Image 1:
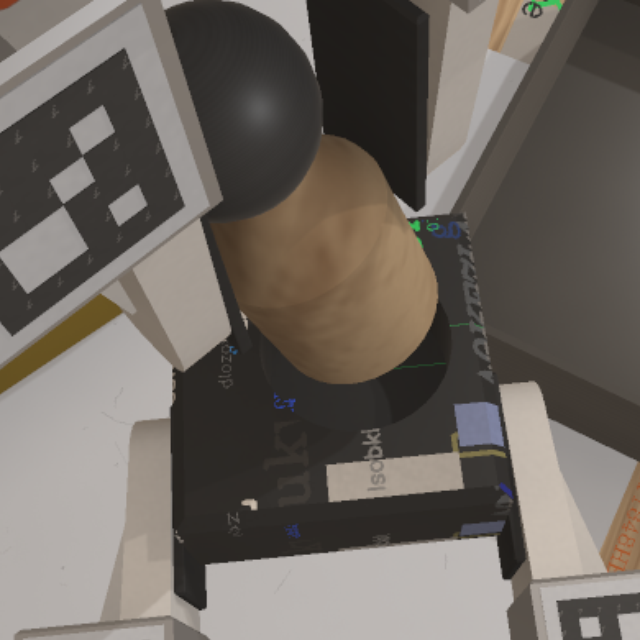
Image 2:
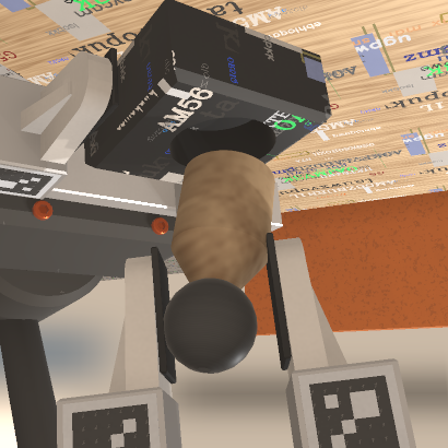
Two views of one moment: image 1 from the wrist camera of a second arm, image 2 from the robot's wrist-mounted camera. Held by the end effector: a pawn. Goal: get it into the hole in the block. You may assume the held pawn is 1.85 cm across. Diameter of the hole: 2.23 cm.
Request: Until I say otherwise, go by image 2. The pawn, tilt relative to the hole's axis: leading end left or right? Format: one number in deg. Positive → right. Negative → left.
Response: +12

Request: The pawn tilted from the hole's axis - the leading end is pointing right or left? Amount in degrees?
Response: 12° right

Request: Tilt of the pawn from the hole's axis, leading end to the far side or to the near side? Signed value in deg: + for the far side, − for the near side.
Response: +12

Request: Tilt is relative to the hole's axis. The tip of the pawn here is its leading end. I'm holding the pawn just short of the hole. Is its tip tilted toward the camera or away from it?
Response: Away from the camera.
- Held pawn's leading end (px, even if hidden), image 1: (356, 307)
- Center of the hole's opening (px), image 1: (355, 341)
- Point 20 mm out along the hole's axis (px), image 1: (346, 248)
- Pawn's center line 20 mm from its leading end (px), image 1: (281, 204)
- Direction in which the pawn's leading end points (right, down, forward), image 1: [0.34, 0.38, 0.86]
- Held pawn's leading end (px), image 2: (229, 178)
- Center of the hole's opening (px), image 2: (222, 146)
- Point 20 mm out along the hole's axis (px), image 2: (234, 235)
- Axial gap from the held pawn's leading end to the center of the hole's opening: 7.4 mm
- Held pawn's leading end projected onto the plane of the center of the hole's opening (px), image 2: (225, 145)
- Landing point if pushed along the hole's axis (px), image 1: (358, 338)

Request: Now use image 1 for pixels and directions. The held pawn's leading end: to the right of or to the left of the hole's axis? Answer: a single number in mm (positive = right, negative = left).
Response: +0.4

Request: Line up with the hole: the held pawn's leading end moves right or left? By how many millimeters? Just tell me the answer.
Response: 0.4 mm left

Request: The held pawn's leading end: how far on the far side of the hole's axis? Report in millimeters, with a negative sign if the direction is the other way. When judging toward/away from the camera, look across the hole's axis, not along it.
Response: +0.3
